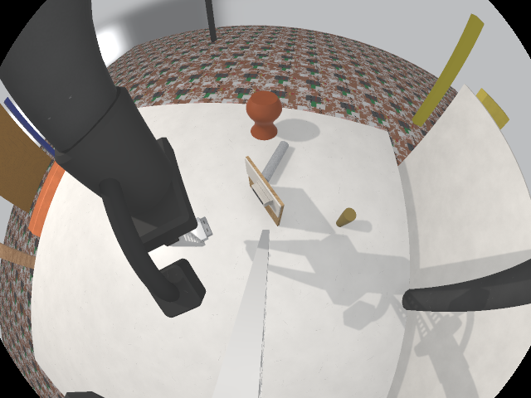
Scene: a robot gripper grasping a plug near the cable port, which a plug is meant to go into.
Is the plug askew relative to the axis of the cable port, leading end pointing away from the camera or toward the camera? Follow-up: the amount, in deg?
Toward, 2 degrees
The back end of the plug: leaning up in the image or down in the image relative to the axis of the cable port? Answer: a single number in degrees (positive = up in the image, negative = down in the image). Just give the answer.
4
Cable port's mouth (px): (257, 196)
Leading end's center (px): (208, 225)
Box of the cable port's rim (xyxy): [252, 188, 263, 204]
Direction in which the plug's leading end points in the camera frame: [0.88, -0.43, 0.20]
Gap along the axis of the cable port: 88 mm
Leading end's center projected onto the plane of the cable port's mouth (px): (258, 197)
